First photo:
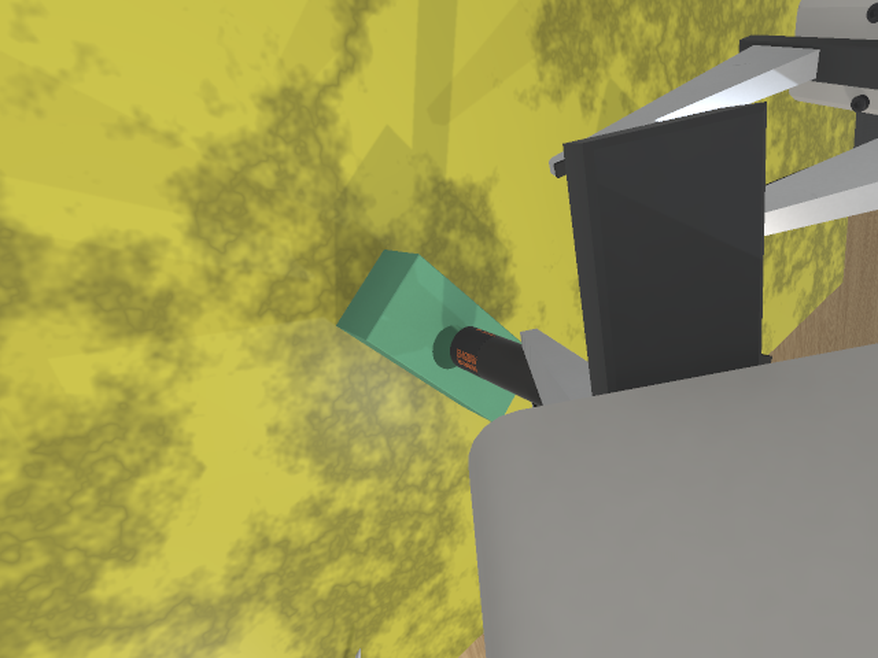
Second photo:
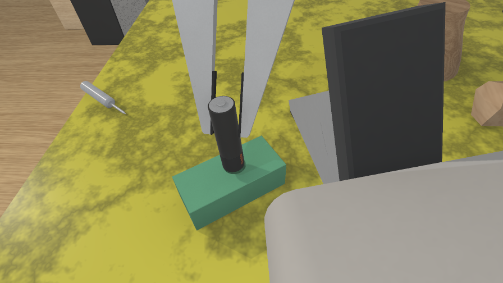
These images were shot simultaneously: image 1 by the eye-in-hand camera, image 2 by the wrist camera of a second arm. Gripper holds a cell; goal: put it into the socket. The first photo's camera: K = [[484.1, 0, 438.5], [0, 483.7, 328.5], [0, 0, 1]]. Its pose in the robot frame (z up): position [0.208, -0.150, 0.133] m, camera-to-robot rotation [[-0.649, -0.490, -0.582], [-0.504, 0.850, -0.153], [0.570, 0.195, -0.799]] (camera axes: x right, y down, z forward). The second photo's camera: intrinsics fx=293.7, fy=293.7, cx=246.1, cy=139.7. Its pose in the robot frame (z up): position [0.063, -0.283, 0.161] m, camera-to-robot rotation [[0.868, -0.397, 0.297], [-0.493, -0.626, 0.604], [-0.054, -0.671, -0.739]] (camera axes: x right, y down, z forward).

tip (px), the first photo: (466, 347)
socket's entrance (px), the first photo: (451, 347)
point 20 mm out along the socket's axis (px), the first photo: (489, 362)
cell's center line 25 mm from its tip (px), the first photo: (520, 369)
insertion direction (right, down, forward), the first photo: [-0.57, -0.19, 0.80]
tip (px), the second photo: (233, 163)
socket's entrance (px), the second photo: (234, 164)
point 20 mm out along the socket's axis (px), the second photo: (231, 144)
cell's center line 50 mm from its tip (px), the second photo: (221, 104)
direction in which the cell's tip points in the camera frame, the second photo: [0.09, 0.67, 0.73]
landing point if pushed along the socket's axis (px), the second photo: (234, 168)
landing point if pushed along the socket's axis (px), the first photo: (457, 343)
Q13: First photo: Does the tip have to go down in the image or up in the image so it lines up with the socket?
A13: down
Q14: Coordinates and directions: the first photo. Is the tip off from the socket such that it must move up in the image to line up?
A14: no
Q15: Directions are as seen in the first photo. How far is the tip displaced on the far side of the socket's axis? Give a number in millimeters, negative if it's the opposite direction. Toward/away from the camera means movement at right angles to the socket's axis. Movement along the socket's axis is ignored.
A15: 2.1
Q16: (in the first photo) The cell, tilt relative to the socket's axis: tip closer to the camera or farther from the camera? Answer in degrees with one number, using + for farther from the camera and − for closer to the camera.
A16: -1.5
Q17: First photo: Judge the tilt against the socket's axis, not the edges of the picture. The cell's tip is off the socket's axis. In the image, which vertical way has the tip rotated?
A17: Up
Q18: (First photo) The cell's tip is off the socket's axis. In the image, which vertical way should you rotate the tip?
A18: Down
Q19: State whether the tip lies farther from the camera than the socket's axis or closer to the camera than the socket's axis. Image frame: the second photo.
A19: closer
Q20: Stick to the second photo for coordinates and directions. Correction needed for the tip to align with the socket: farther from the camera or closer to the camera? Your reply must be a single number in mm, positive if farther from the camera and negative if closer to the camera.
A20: 2.8
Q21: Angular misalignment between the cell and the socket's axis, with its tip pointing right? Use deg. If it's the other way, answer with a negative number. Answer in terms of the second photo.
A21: 2.2
